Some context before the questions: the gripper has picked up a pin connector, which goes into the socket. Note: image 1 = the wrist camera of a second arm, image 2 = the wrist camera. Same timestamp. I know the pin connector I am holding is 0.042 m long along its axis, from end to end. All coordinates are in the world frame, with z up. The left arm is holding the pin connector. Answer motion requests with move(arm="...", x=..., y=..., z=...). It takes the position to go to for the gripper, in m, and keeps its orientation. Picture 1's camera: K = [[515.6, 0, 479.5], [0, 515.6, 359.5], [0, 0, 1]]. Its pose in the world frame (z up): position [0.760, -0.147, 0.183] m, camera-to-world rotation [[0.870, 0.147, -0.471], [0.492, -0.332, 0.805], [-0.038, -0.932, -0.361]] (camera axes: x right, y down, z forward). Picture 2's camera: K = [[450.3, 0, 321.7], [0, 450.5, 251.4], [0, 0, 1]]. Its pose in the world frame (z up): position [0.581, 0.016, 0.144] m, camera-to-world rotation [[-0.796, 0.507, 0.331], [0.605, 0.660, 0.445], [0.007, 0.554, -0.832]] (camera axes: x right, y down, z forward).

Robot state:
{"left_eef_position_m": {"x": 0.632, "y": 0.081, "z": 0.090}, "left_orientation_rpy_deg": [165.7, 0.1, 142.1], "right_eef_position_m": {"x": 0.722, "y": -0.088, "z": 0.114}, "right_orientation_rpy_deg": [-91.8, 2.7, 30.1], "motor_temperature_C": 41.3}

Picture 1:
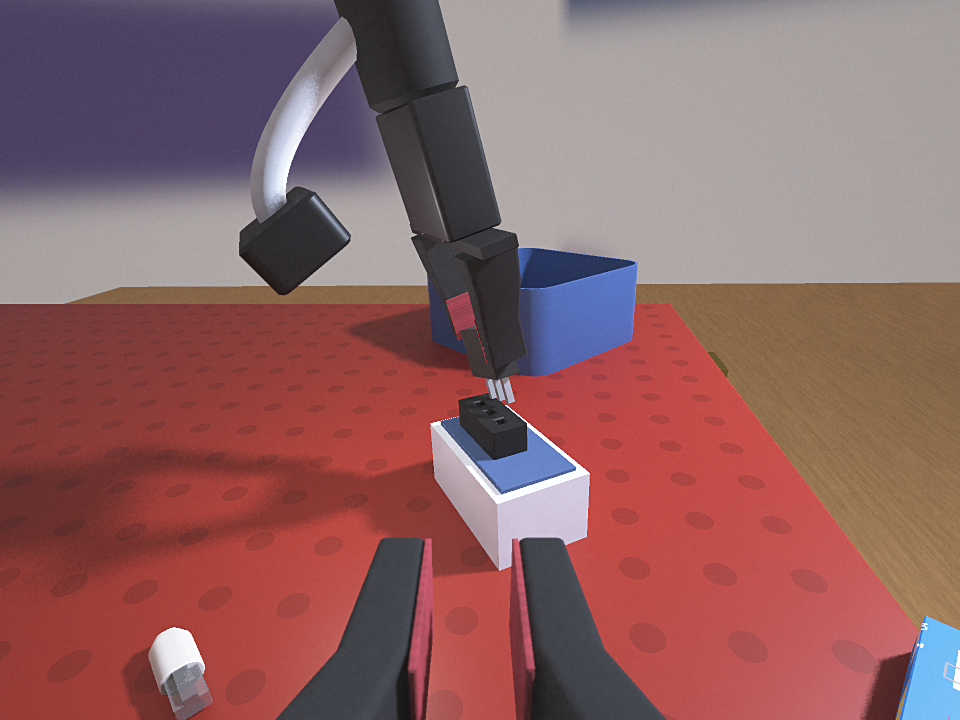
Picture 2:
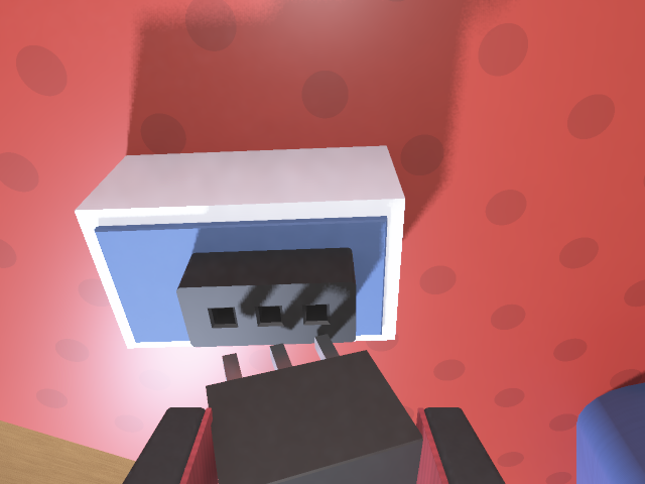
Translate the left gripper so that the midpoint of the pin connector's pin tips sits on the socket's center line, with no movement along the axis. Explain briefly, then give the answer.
Now at {"x": 0.632, "y": 0.081, "z": 0.090}
Move by {"x": -0.003, "y": -0.007, "z": 0.000}
x: 0.632 - 0.003 = 0.629
y: 0.081 - 0.007 = 0.074
z: 0.090 + 0.000 = 0.090
Answer: move(arm="left", x=0.629, y=0.074, z=0.090)
